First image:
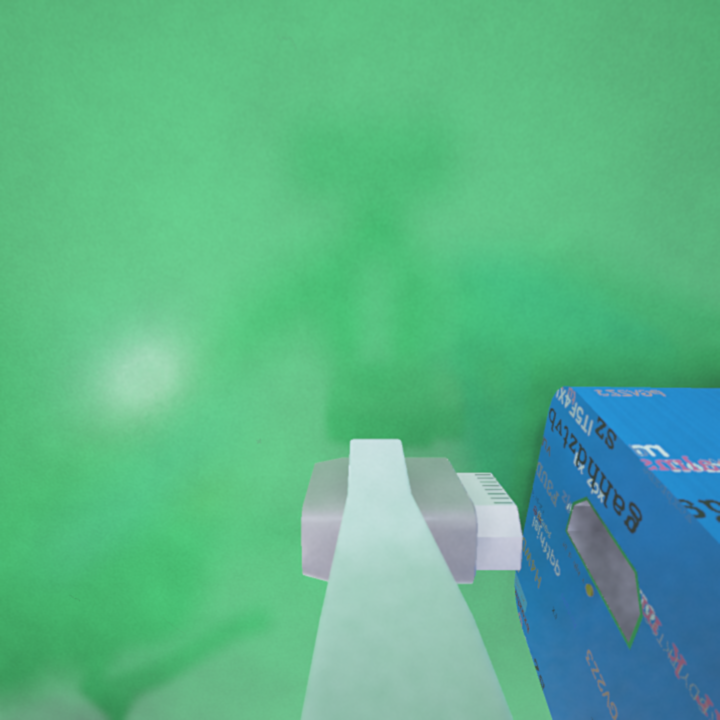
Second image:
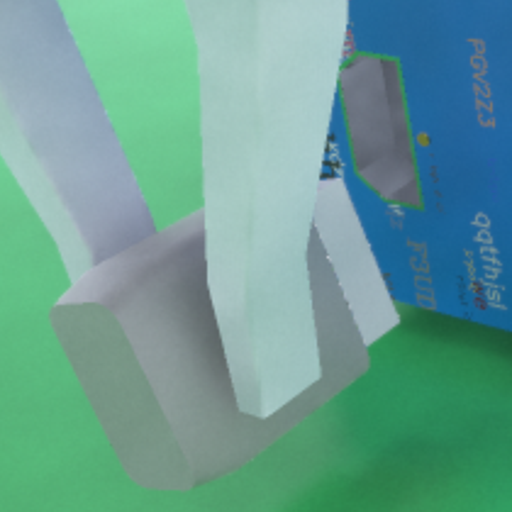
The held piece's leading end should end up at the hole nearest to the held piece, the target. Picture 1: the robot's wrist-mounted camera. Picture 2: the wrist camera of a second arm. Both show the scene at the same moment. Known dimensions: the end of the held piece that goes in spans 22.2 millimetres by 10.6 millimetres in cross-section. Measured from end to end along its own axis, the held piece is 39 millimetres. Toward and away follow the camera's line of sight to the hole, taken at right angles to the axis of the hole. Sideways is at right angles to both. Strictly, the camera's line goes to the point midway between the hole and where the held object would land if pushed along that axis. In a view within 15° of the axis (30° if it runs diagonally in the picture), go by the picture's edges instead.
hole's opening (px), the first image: x=601, y=556
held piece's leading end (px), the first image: x=502, y=512
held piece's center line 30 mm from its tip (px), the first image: x=356, y=512
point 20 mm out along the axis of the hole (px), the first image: x=485, y=554
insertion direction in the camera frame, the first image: [1.00, 0.01, -0.02]
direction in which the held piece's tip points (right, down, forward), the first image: [1.00, 0.00, 0.00]
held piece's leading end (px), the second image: x=345, y=252
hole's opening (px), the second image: x=378, y=129
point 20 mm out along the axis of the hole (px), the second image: x=280, y=188
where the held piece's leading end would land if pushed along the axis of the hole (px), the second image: x=405, y=211
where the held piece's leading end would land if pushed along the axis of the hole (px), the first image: x=567, y=513

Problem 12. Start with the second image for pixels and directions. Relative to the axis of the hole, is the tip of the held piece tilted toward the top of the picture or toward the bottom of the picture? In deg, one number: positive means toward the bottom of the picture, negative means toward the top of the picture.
1

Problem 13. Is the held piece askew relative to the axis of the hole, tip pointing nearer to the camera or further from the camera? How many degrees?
further, 1°

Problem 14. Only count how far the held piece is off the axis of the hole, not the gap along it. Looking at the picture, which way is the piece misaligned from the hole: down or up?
Down

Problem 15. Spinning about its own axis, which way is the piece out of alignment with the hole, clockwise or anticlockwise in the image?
It's out anticlockwise.

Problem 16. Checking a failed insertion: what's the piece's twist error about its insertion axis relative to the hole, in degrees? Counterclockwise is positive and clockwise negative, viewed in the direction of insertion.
16°

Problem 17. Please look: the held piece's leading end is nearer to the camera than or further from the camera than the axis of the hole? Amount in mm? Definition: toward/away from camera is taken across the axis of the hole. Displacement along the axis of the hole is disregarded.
further, 5.2 mm

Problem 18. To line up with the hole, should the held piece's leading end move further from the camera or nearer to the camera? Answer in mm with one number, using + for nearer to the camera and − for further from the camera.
5.2
